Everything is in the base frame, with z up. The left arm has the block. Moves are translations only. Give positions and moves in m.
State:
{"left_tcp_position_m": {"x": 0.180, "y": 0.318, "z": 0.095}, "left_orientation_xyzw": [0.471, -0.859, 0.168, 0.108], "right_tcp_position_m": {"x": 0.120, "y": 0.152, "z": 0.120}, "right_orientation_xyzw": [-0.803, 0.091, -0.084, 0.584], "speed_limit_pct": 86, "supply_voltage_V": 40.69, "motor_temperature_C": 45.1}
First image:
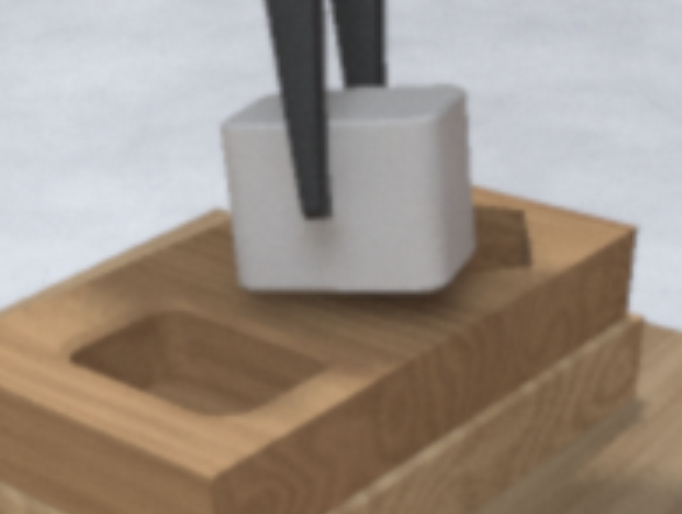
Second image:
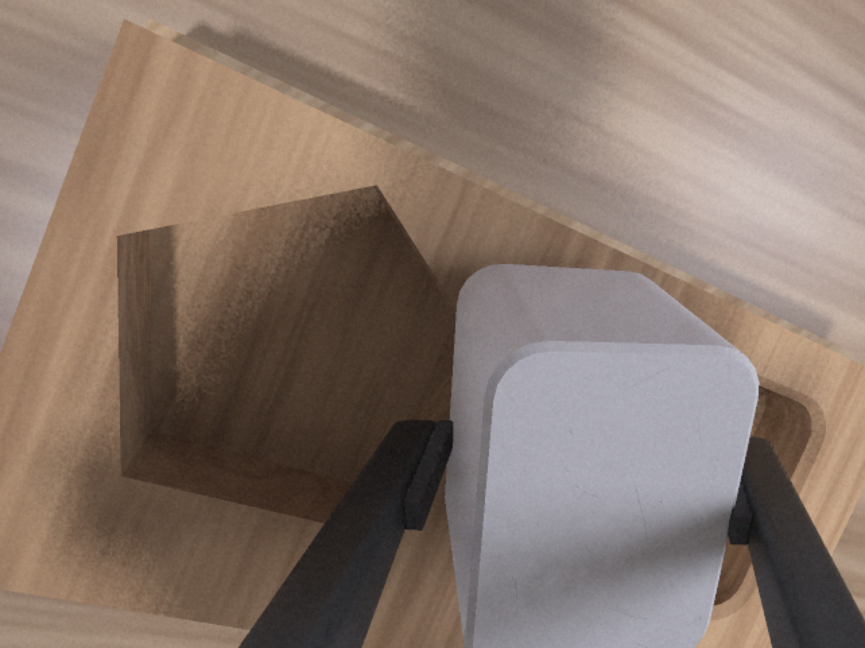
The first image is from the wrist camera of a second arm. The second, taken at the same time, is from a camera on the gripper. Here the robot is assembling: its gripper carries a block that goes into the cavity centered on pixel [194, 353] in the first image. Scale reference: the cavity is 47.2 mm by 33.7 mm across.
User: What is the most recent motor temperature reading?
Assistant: 45.1 C

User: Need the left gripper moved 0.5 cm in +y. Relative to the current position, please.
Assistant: {"x": 0.000, "y": 0.005, "z": 0.000}
